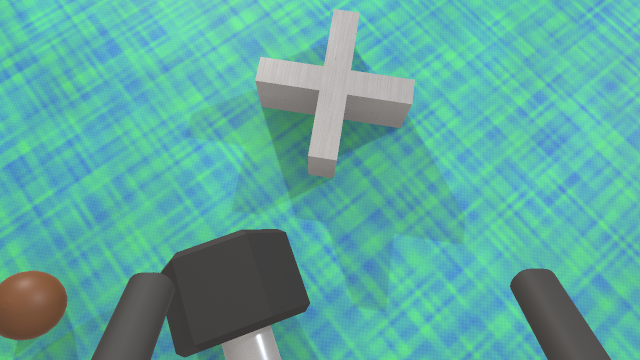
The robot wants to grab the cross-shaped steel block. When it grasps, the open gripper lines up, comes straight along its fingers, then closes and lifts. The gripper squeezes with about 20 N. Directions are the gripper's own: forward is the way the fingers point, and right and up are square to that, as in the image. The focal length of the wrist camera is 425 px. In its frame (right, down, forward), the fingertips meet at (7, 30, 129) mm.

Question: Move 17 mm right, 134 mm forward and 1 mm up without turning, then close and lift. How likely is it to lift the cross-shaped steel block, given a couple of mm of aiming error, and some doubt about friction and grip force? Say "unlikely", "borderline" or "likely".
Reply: borderline

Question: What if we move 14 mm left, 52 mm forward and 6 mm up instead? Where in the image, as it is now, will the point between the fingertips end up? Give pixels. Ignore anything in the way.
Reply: (299, 172)

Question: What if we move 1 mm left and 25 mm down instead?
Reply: (338, 332)

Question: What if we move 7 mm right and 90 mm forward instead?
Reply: (345, 141)

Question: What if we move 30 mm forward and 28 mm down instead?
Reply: (335, 274)

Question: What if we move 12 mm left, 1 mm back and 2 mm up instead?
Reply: (303, 279)

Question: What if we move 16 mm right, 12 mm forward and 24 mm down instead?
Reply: (383, 302)

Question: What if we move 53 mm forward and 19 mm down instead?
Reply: (333, 218)
